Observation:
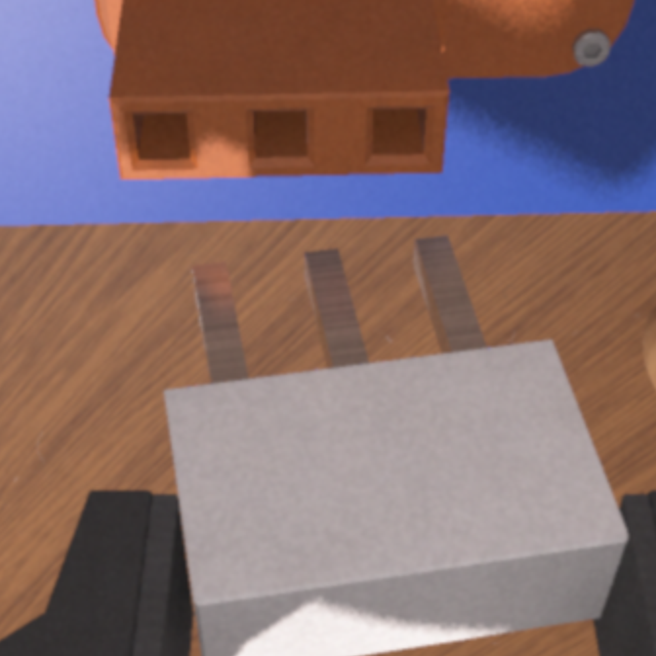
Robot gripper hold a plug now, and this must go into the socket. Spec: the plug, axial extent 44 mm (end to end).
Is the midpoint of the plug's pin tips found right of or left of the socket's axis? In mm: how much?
4 mm right
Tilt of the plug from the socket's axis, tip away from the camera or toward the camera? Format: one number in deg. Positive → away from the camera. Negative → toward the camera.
-5.0
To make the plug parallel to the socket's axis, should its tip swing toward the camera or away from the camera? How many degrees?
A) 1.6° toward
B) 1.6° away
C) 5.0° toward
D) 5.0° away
D
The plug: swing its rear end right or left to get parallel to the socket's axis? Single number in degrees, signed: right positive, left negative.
-8.2
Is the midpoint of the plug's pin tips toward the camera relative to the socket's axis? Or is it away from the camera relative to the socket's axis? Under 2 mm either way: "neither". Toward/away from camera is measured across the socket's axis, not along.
Away
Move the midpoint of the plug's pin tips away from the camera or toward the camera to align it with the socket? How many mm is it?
13 mm toward
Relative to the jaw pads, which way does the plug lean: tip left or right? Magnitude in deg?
10.4° left
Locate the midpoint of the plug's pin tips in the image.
(321, 262)
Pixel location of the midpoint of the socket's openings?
(280, 138)
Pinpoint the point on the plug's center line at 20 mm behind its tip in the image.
(357, 402)
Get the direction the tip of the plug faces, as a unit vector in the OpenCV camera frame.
[-0.18, -0.79, 0.58]
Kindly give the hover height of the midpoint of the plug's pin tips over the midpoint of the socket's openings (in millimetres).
3
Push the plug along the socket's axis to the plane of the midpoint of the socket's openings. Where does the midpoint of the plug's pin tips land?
(320, 244)
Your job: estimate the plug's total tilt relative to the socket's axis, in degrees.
9.6
